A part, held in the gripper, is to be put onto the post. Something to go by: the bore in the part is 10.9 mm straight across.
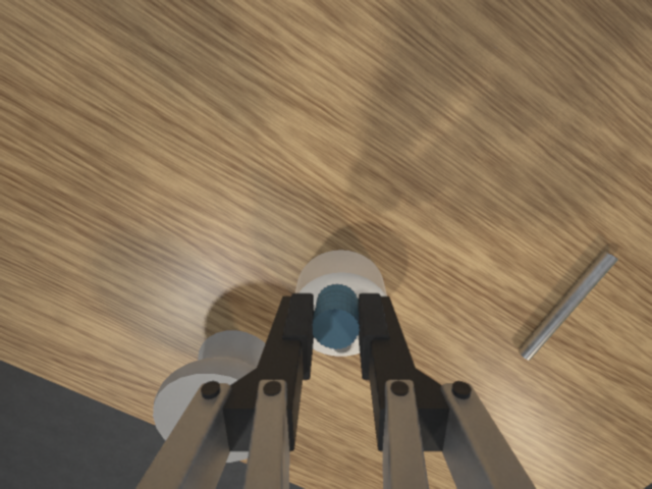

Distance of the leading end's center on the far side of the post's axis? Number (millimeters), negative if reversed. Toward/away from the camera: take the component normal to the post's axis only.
-22.2

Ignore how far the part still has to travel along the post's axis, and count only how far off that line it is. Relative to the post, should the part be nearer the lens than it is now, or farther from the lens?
Farther

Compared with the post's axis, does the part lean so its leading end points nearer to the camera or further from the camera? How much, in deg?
2 degrees further

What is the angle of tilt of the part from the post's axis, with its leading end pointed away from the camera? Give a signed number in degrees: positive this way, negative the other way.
2

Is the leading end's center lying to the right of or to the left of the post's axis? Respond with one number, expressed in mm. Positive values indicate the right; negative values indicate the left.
-1.5

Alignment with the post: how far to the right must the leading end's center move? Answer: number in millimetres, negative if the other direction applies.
1.5

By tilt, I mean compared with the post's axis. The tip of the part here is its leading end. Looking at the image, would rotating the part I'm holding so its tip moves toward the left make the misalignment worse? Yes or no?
No

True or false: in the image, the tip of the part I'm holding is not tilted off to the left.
True

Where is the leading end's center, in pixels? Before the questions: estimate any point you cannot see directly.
(337, 302)

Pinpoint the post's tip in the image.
(341, 345)

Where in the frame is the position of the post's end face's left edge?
(329, 345)

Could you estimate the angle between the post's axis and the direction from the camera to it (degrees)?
39

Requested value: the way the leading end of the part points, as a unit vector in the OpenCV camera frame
[0.04, -0.35, 0.94]

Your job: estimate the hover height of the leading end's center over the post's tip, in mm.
1.6

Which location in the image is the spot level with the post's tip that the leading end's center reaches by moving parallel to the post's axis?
(337, 300)

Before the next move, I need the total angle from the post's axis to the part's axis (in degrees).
3
